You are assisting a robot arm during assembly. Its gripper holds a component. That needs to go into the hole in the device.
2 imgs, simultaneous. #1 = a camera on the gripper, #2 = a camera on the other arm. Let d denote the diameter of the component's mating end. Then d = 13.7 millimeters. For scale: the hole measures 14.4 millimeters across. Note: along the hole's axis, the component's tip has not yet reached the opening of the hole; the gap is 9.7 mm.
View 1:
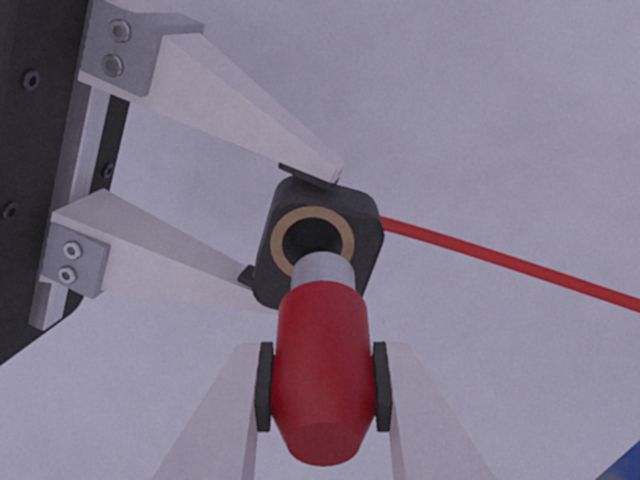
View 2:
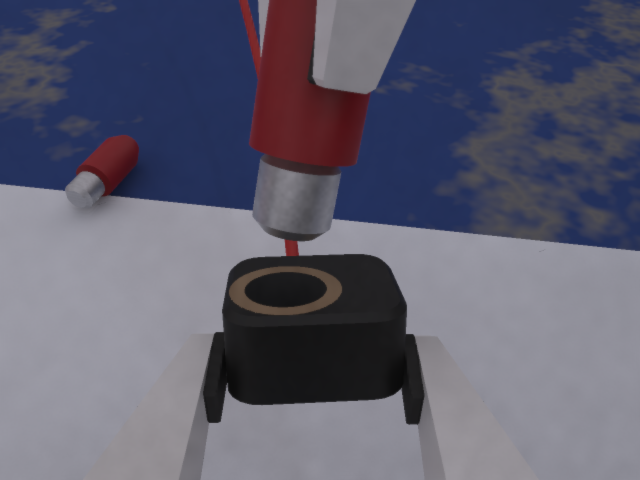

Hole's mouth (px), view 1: [312, 245]
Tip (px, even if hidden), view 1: [322, 270]
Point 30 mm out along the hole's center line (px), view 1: [314, 314]
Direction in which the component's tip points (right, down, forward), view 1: [0.00, -0.59, 0.81]
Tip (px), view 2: [289, 231]
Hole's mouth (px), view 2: [285, 288]
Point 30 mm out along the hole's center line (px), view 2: [280, 115]
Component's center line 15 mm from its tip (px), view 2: [304, 146]
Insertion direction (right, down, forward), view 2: [0.01, 0.94, 0.35]
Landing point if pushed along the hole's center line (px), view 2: [291, 282]
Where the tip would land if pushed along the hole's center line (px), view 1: [321, 251]
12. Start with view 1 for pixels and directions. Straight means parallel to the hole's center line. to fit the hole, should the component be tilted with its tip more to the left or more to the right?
left
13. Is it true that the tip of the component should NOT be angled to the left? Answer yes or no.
no
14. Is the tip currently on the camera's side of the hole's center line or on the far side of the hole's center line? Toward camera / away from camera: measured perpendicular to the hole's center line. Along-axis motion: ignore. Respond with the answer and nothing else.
Far side
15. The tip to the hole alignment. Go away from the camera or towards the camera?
Towards
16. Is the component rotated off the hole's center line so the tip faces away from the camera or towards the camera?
Towards
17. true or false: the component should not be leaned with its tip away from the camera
false
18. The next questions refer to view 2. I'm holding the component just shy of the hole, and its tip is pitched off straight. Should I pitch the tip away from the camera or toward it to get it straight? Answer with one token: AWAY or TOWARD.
AWAY
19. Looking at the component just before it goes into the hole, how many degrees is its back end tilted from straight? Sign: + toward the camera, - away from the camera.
-1.7°
